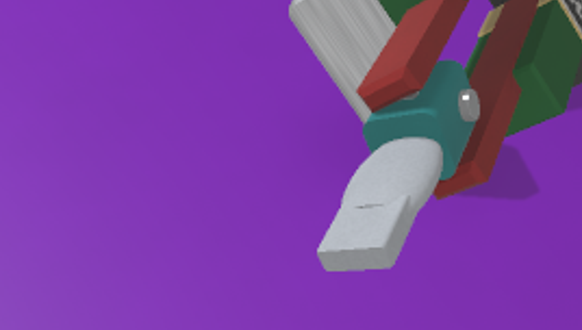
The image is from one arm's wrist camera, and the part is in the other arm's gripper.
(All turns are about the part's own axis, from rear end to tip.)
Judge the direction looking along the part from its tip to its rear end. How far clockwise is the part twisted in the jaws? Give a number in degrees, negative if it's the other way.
15.9
